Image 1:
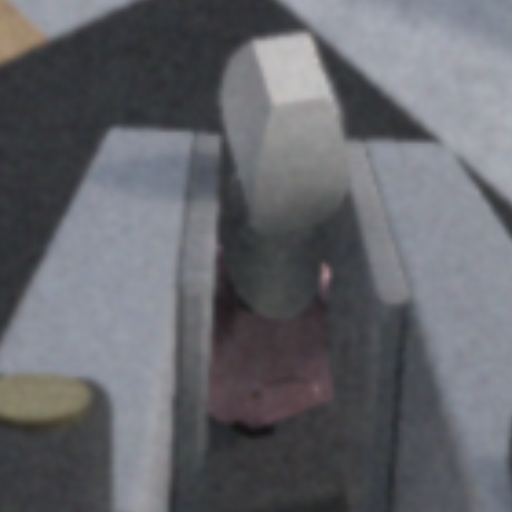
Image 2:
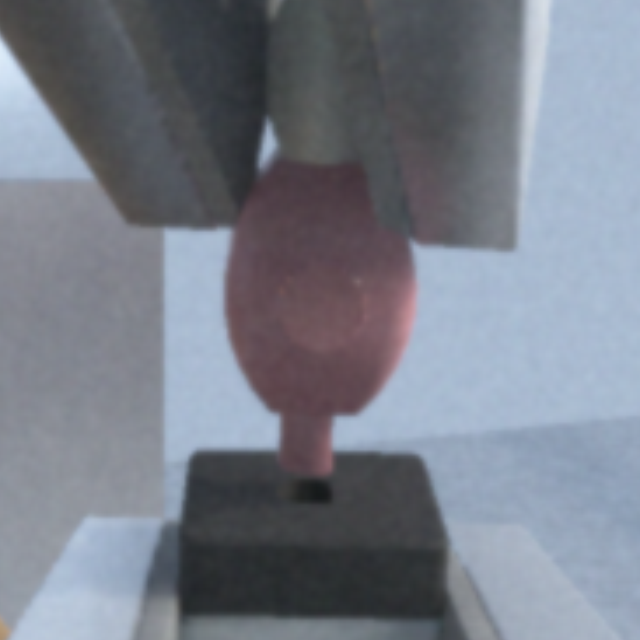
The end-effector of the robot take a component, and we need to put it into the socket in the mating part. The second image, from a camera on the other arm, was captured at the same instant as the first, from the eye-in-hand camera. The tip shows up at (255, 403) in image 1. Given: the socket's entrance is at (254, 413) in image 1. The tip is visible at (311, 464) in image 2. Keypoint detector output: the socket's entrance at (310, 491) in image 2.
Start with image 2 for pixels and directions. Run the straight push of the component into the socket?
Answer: Yes. It's lined up and straight, so push it straight in.
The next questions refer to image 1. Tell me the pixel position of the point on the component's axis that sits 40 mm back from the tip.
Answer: (283, 134)
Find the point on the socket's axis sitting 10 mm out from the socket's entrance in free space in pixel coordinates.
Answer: (260, 359)
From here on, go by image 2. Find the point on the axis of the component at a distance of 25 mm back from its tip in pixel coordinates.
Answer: (323, 109)
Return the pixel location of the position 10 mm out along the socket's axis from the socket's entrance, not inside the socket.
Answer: (315, 359)
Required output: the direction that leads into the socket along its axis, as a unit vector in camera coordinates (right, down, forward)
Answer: [-0.02, 0.93, 0.38]
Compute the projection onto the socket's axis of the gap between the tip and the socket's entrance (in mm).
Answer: 2.1 mm
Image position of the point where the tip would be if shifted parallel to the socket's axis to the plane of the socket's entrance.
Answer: (310, 491)
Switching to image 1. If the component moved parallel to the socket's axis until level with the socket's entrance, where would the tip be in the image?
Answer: (254, 414)
